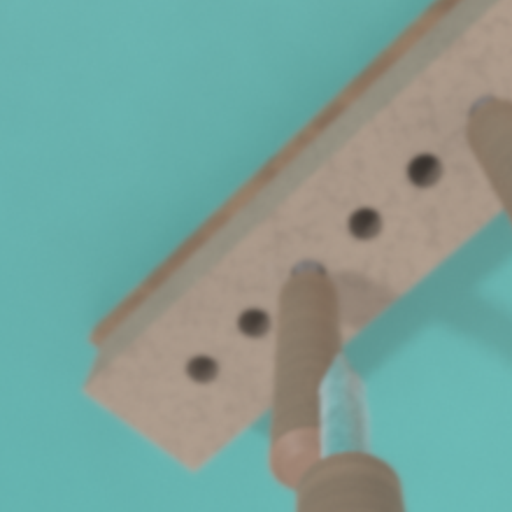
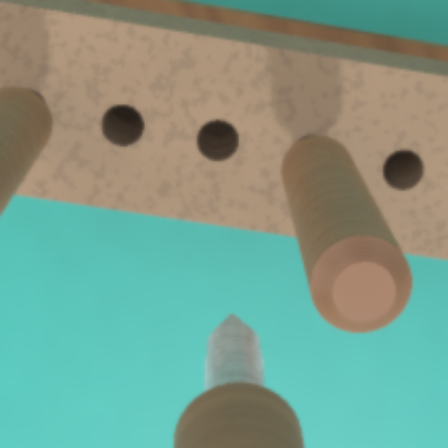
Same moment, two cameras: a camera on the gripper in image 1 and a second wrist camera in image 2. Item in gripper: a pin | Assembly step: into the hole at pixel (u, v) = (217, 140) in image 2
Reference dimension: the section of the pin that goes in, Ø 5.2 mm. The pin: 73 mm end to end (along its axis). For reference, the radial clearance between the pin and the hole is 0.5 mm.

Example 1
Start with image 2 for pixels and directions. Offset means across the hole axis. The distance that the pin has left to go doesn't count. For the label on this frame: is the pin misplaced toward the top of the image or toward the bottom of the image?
Bottom

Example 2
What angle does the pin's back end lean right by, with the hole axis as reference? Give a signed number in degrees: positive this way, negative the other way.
0

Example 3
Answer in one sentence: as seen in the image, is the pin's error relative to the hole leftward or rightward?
Its error is rightward.

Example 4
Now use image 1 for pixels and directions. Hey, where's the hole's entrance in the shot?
(365, 224)

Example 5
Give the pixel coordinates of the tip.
(340, 356)

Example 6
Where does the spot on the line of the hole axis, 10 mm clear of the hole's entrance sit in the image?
(369, 247)

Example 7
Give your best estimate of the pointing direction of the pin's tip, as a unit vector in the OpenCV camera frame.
[-0.09, -0.48, 0.88]

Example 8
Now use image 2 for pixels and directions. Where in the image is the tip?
(231, 317)

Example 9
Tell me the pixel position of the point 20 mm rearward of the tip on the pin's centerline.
(236, 407)

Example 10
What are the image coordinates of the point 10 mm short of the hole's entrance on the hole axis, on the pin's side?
(218, 156)

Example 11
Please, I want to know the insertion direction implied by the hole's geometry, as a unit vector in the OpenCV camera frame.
[-0.06, -0.22, 0.97]

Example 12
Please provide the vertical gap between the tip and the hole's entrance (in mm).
50.6 mm

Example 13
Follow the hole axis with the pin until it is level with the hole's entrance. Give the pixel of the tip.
(224, 186)

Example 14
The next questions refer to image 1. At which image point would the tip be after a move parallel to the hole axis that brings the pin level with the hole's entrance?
(329, 206)

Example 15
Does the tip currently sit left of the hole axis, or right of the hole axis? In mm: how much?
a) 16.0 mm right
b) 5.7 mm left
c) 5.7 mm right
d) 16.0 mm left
b

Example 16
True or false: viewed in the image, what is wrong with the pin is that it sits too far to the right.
False
